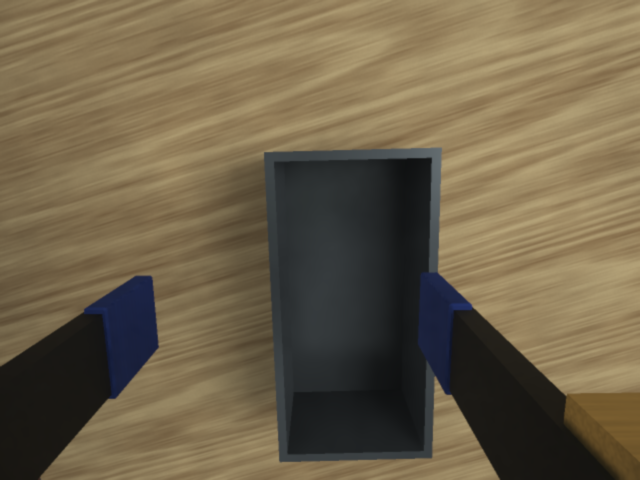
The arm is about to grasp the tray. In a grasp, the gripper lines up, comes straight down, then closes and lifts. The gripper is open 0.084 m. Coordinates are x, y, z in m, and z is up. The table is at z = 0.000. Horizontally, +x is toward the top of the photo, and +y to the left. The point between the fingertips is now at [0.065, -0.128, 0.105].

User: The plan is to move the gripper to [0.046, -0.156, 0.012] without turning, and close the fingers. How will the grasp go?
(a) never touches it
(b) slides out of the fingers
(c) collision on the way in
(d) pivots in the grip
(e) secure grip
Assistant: e
